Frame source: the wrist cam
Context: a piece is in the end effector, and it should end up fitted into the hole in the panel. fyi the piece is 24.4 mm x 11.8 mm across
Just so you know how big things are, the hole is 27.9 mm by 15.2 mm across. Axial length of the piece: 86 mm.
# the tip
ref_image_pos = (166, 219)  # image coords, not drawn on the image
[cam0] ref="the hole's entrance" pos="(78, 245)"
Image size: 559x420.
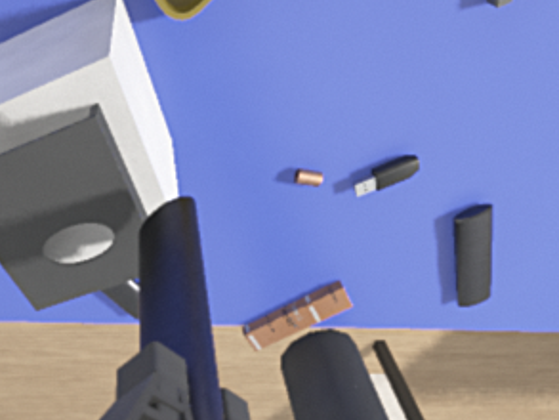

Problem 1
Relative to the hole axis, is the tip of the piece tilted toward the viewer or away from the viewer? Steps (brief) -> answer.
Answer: Tip at (166, 219)
50 mm back along its center line: (173, 336)
If it were straight, that would be at (174, 321)
The difference has a component of 15.4 px away from the viewer
At about 2.86 px/mm, that's 15.4 / 2.86 = 5.4 mm
Its tail end leans asin(5.4 / 50) = 6° that way, so its tip points toward the viewer
Answer: Toward

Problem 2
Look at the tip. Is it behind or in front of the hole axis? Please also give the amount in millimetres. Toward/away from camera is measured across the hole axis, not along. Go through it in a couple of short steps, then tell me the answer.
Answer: Tip at (166, 219), hole at (78, 245)
Gap along the axis ≈ 10.7 mm
Pushed straight in, it lands at (164, 203)
Its miss has a component of 49.4 px toward the viewer
Scale that way ≈ 2.56 px/mm
Offset = 49.4 / 2.56 = 19.3 mm
Answer: 19.3 mm in front

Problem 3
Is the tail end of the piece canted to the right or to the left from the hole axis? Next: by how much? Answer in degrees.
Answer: 1° right

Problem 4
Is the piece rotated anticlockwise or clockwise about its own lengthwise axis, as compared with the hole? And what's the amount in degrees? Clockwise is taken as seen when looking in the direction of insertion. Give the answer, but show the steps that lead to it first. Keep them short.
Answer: Across its tip, its midline runs from (143, 239) to (190, 198)
Matched to the hole, that would run from (135, 229) to (197, 209)
So it's rolled about 25° anticlockwise
Answer: 25° anticlockwise
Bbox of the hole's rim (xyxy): [43, 223, 114, 265]
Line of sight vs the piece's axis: 36°
